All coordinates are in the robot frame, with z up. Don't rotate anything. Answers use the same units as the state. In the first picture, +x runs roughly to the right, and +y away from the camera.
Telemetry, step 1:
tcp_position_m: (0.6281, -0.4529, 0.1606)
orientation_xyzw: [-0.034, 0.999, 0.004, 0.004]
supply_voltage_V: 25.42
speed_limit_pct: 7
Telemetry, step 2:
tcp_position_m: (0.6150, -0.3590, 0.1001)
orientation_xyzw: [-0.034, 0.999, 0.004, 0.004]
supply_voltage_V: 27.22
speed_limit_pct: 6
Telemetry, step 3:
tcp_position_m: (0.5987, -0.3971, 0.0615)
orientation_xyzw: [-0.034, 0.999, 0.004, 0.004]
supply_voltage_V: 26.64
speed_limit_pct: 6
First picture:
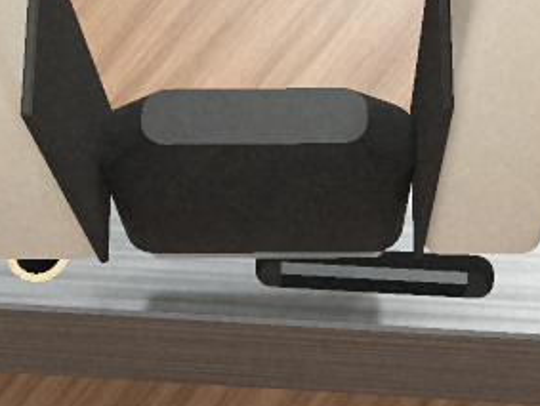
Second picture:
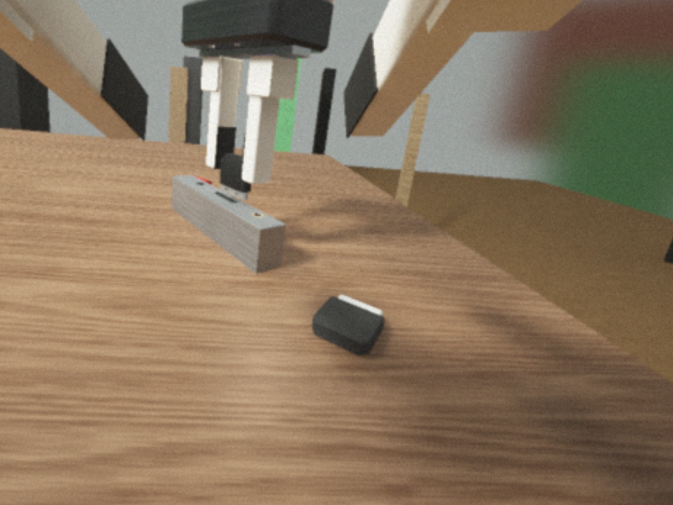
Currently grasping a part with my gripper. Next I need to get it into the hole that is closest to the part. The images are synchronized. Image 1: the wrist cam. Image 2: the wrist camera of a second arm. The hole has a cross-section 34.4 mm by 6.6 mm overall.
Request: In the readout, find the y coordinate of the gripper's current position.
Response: -0.3971 m

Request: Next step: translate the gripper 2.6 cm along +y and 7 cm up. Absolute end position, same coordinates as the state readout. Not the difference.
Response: (0.5987, -0.3711, 0.1315)

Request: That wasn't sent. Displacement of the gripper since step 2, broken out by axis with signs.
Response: (-0.0163, -0.0381, -0.0386)
